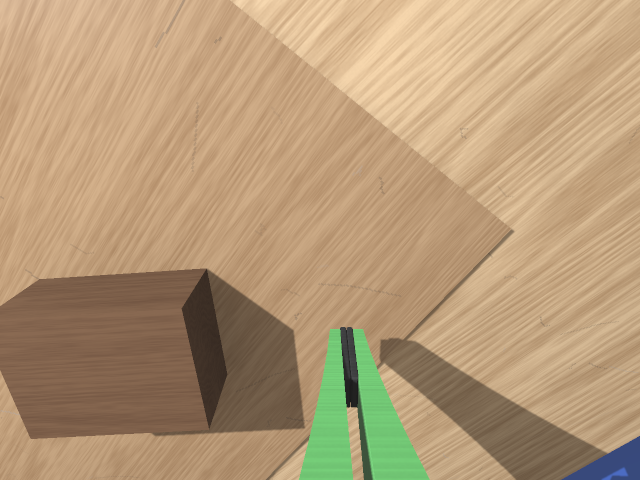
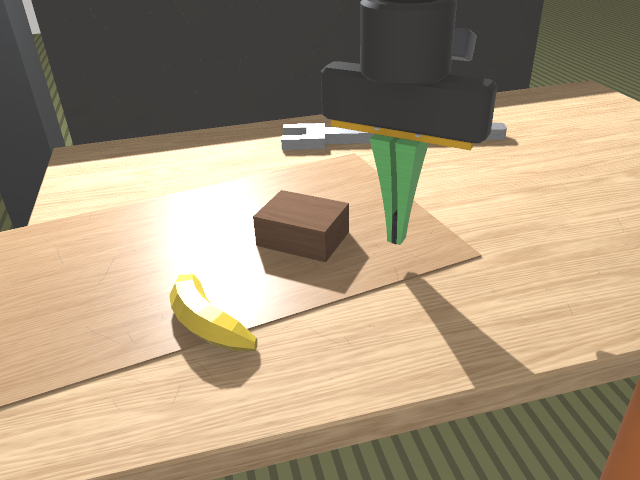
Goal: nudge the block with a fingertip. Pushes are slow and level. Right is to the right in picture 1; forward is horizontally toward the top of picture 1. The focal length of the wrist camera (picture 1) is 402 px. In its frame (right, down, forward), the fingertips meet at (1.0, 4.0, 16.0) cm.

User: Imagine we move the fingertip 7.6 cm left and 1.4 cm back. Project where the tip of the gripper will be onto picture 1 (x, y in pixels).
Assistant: (160, 368)

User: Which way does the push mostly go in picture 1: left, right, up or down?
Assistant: left

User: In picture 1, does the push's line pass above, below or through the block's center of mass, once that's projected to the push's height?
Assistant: Below it

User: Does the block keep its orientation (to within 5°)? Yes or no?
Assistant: No

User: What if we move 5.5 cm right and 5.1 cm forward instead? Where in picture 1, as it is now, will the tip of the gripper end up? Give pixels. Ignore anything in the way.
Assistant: (504, 219)
